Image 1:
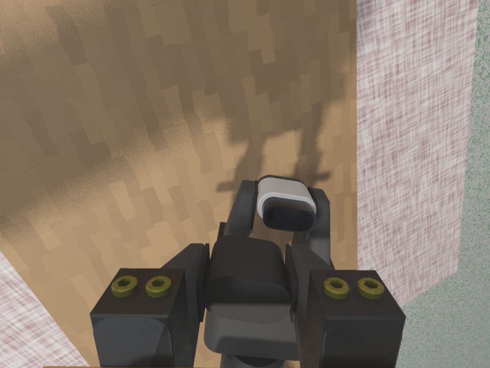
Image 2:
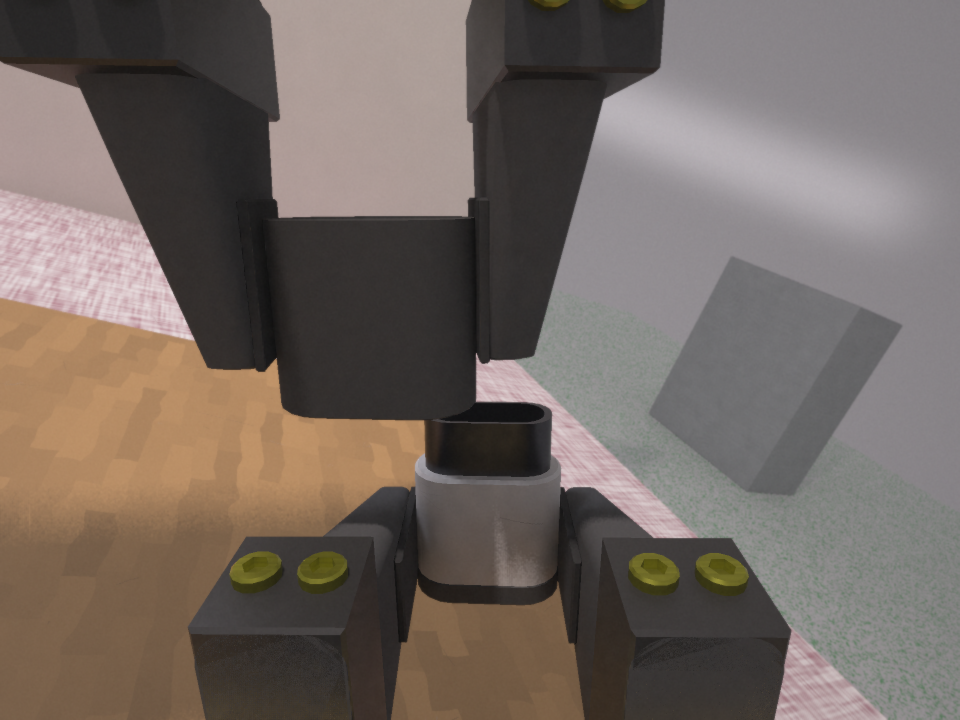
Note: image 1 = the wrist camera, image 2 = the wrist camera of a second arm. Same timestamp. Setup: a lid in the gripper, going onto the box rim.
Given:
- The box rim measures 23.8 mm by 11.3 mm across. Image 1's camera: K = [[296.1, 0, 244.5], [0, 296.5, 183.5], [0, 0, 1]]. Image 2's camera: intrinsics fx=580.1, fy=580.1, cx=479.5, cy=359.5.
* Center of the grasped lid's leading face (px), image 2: (380, 399)
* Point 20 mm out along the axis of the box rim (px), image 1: (297, 244)

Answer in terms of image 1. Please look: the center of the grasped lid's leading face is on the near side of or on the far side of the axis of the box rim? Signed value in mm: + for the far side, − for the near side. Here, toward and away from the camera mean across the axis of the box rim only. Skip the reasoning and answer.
+10.1

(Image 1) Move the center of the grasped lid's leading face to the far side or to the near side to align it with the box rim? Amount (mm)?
10.1 mm to the near side
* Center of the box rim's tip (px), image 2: (487, 411)

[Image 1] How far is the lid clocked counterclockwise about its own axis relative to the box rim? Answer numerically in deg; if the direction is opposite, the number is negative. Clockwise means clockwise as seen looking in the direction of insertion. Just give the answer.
-1.5

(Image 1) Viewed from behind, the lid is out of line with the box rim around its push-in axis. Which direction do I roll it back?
Counterclockwise
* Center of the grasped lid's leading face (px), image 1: (247, 255)
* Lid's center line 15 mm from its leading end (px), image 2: (375, 305)

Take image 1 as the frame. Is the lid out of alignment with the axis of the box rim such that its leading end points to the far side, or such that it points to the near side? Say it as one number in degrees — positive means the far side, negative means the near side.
+0.4

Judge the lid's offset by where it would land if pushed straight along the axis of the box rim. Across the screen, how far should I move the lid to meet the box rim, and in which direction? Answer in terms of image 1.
20.3 mm to the right

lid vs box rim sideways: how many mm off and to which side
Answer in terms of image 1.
20.3 mm, left
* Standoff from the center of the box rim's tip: 7.9 mm
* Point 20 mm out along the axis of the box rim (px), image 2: (488, 305)
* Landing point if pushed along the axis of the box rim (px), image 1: (247, 245)
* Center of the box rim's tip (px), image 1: (289, 219)

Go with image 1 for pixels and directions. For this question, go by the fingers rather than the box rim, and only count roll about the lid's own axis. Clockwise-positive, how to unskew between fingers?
-10.5°
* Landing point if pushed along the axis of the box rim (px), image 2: (382, 445)
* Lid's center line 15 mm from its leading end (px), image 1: (247, 277)

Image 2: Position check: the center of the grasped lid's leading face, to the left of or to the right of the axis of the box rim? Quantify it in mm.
18.2 mm left

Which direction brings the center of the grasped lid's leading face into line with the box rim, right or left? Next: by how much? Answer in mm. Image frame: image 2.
18.2 mm right
